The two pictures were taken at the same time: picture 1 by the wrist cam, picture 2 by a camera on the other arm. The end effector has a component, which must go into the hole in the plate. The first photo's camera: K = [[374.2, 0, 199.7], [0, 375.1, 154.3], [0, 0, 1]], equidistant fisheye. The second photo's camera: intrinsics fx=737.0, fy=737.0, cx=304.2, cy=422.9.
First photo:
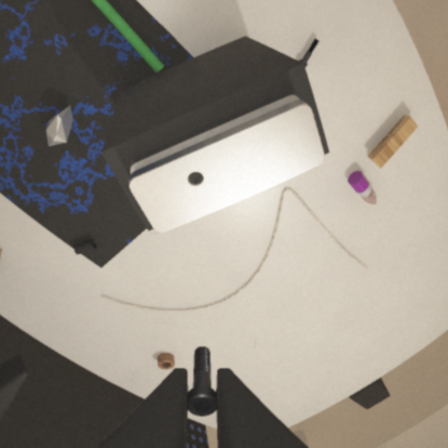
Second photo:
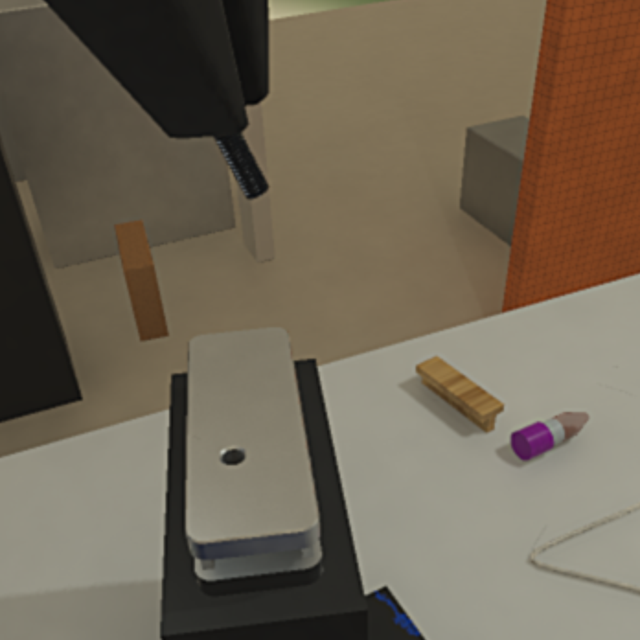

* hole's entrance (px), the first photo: x=195, y=178
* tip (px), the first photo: x=202, y=352
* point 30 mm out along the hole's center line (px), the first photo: x=204, y=216
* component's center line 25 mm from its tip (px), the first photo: x=202, y=406
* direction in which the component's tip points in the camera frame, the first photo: [0.01, -0.07, 1.00]
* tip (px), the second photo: x=257, y=192
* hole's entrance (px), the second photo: x=232, y=455
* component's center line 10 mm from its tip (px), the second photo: x=231, y=143
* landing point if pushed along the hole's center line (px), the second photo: x=287, y=485
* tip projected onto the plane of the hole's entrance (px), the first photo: x=180, y=213
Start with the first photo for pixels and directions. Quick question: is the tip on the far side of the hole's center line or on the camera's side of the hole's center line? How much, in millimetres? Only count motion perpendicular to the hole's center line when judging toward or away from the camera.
far side, 16 mm
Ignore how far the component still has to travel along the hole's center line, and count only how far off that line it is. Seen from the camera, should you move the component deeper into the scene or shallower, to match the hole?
Shallower
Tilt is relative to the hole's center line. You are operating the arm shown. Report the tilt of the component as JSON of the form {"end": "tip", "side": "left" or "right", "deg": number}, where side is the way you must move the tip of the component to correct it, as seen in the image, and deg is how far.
{"end": "tip", "side": "left", "deg": 4}
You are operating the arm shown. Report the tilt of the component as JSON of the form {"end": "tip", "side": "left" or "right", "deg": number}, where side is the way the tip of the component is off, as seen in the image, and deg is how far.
{"end": "tip", "side": "right", "deg": 4}
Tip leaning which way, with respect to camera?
Away from the camera.
